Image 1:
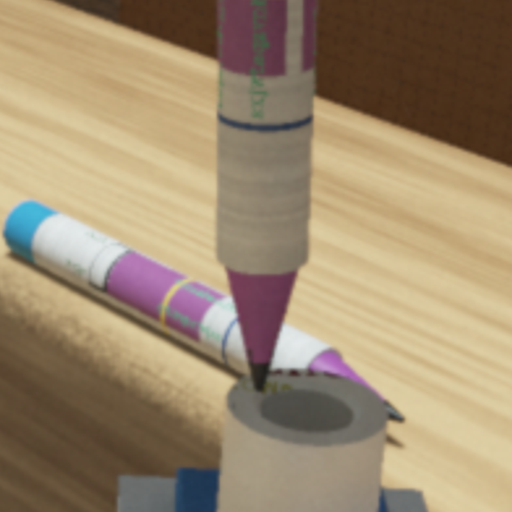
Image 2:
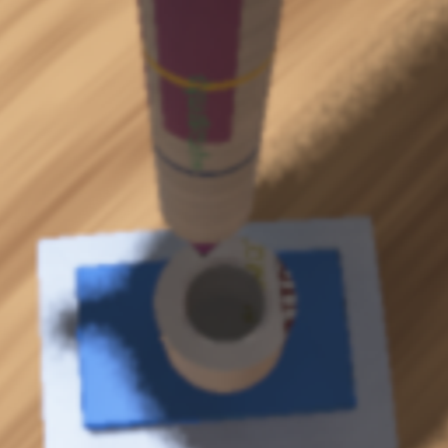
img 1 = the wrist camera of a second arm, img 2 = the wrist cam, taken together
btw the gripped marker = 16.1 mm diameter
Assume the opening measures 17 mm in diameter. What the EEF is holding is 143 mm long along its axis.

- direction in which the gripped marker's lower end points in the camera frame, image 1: [0.02, 0.94, 0.35]
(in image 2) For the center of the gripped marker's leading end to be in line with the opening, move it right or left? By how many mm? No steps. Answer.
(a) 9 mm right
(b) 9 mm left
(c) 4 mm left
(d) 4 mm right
d
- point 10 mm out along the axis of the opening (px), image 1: (311, 356)
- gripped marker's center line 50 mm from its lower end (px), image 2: (206, 131)
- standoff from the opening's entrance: 5 mm
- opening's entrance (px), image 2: (225, 301)
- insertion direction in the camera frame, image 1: [-0.03, 0.93, 0.37]
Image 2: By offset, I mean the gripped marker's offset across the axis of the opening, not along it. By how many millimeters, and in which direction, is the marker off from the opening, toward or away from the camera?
9 mm away from the camera
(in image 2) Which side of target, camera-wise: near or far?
Far.
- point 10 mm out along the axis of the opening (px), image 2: (225, 288)
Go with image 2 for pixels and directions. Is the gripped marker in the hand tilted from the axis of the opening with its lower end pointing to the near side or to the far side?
near side
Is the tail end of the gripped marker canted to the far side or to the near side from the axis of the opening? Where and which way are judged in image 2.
far side
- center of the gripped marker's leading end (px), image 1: (259, 390)
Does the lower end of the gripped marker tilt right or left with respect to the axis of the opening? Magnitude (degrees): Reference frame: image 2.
left, 1°
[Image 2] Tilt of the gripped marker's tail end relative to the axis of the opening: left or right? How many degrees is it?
right, 1°
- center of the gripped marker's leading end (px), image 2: (204, 253)
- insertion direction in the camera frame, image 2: [0.00, 0.14, 0.99]
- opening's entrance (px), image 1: (306, 405)
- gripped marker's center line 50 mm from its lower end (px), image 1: (265, 123)
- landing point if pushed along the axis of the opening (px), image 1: (257, 412)
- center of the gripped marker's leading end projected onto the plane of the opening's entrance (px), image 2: (204, 260)
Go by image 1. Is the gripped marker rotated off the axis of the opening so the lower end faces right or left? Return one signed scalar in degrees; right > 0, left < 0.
3
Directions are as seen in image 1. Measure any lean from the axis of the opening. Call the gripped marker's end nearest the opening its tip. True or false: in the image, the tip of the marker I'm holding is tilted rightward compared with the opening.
True
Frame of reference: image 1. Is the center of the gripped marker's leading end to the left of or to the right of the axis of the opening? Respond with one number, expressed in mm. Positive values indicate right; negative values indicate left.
-9
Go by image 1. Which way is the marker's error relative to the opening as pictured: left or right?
Left
